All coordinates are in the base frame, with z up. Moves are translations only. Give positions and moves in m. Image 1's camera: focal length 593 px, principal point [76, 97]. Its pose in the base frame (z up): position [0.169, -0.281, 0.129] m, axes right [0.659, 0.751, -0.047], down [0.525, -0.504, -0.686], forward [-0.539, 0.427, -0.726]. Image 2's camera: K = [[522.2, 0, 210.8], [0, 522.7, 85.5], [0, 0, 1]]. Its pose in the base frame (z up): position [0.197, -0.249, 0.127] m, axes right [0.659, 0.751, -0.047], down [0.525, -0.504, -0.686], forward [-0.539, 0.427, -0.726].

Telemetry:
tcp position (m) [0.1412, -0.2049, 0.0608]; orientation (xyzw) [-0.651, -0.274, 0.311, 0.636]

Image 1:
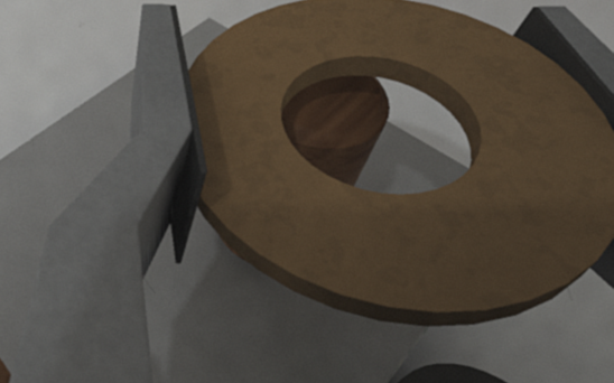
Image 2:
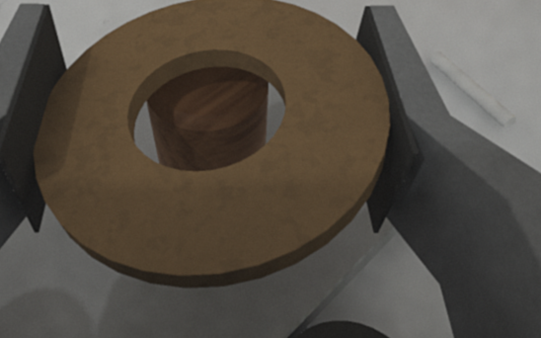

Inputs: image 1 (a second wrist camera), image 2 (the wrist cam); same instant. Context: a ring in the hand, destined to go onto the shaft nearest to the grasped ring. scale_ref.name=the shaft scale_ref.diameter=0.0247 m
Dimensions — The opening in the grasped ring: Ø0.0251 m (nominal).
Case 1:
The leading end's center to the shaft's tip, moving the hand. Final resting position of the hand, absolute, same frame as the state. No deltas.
[0.1274, -0.1943, 0.0538]

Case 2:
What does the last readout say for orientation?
[-0.651, -0.274, 0.311, 0.636]

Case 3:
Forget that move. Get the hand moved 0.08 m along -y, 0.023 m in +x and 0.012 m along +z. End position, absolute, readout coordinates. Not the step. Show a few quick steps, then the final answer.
Now at [0.1412, -0.2049, 0.0608]
Move by [0.0230, -0.0800, 0.0120]
x: 0.1412 + 0.0230 = 0.1642
y: -0.2049 - 0.0800 = -0.2849
z: 0.0608 + 0.0120 = 0.0728
So: [0.1642, -0.2849, 0.0728]
